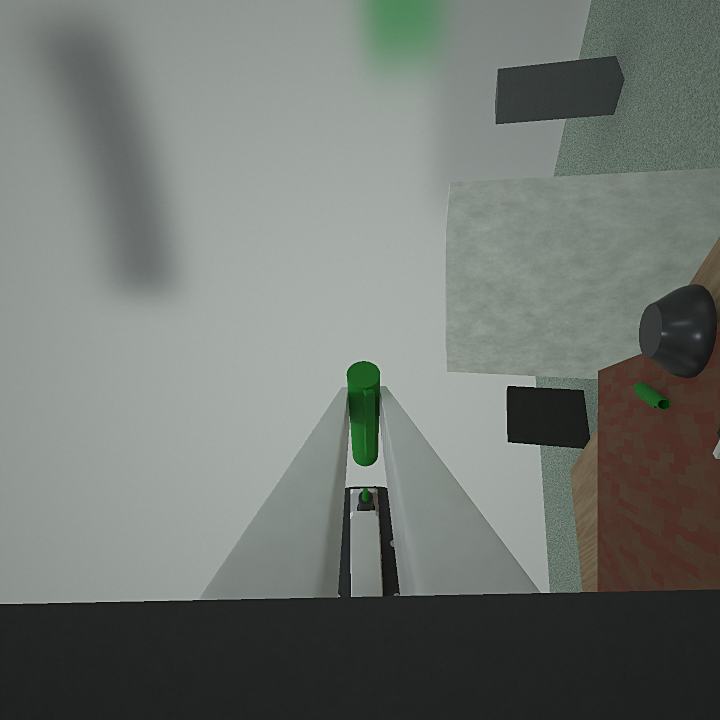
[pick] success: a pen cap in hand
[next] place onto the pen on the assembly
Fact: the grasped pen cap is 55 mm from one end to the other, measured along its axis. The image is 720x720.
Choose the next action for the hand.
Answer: Move the pen cap 5 mm toward the camera. Then push it straight on.
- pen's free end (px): (365, 490)
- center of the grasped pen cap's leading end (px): (365, 454)
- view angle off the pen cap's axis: 27 deg
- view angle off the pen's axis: 23 deg
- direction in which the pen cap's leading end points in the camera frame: [0.02, 0.64, 0.77]
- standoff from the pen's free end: 23 mm
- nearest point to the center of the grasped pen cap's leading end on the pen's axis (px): (364, 466)
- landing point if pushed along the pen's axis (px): (365, 479)
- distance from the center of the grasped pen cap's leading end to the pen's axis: 5 mm
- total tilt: 0 deg
